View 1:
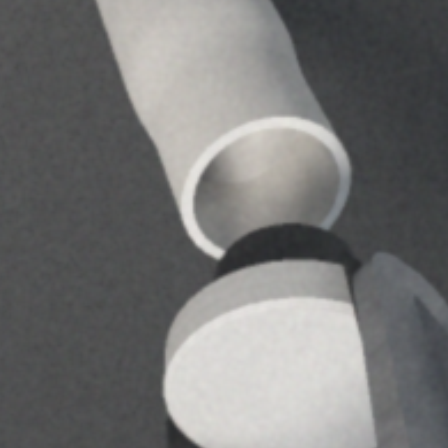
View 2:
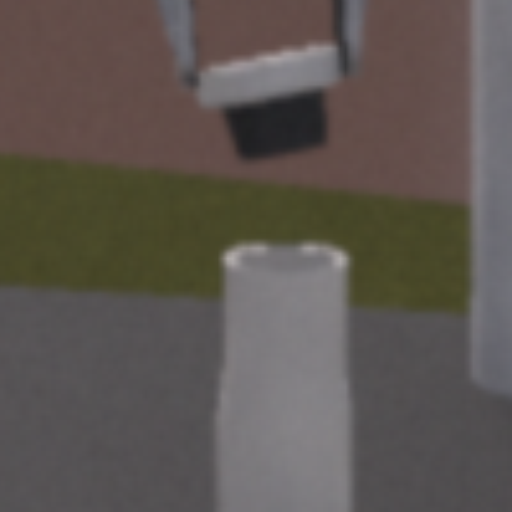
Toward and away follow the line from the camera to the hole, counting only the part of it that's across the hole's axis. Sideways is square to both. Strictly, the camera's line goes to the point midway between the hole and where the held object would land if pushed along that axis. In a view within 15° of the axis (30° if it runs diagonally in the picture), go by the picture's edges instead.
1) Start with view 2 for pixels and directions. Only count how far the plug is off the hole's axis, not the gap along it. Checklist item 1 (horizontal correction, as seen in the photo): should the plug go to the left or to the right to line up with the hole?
Right

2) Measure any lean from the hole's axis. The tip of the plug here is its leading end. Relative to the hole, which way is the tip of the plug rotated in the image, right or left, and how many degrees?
Right, 12 degrees

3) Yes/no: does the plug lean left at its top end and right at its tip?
yes

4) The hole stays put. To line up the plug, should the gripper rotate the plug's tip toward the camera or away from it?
Rotate the tip 7° away from the camera.

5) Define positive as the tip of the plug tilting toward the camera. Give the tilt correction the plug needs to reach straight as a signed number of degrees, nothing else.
-7

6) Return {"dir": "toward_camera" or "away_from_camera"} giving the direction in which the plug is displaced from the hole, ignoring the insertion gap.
{"dir": "away_from_camera"}
